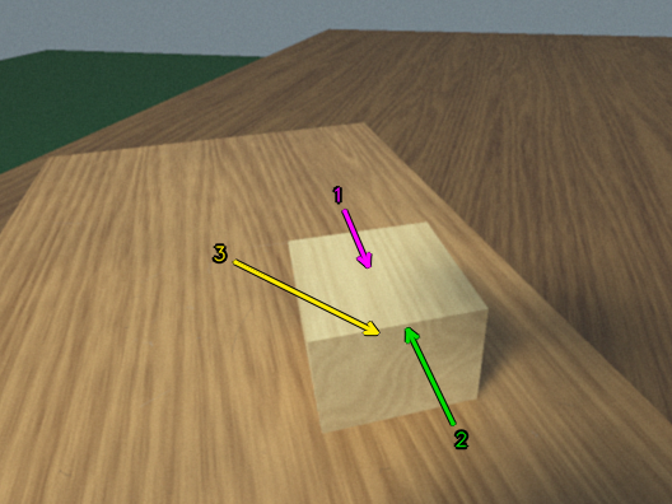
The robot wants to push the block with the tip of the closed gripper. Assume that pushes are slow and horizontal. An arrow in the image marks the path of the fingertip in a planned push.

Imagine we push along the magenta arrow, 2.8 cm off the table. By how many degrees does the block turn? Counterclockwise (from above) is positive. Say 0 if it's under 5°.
0
